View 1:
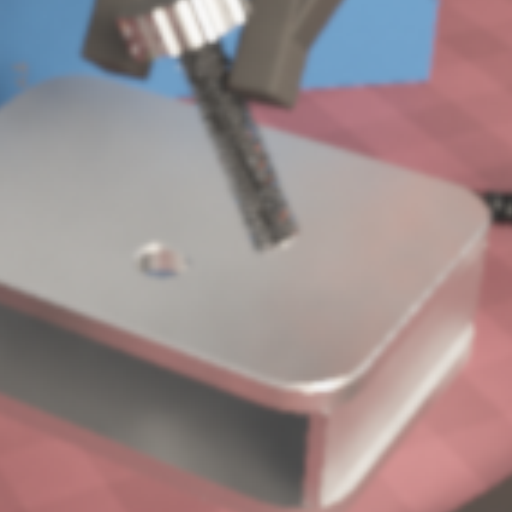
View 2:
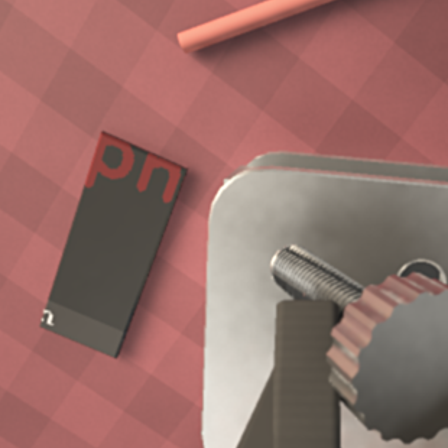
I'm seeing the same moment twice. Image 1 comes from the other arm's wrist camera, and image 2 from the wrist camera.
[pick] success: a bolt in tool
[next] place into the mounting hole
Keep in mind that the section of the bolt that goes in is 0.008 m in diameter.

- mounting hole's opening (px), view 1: (161, 260)
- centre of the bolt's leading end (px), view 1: (277, 240)
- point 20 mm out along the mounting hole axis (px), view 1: (163, 158)
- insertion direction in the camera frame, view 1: [0.01, 0.81, 0.58]
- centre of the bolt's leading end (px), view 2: (290, 266)
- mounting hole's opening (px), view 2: (420, 283)
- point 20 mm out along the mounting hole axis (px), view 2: (433, 320)
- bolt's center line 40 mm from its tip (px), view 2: (416, 361)
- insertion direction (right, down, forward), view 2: [0.07, -0.32, 0.95]
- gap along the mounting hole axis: 15.9 mm
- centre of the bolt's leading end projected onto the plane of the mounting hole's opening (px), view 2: (297, 243)
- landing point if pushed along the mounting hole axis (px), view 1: (272, 323)
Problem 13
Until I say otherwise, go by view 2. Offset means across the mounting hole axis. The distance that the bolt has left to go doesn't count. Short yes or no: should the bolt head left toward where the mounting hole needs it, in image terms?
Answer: No
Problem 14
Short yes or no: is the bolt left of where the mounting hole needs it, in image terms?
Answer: Yes
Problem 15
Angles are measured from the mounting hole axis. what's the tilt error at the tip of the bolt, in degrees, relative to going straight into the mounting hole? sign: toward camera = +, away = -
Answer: +3°
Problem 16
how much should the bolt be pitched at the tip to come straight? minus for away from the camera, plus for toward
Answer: -3°
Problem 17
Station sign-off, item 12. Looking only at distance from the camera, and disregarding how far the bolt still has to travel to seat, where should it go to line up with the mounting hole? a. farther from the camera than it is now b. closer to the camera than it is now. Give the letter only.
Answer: a
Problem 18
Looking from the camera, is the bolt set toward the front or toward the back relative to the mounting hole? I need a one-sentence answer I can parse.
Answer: It is set toward the front.
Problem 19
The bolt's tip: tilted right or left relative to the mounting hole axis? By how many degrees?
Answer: left, 26°
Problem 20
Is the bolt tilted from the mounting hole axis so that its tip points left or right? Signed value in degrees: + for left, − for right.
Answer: 26
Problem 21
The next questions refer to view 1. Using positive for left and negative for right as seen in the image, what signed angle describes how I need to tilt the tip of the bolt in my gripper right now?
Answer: 24°
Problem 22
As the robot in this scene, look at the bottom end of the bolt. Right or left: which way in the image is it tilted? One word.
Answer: right
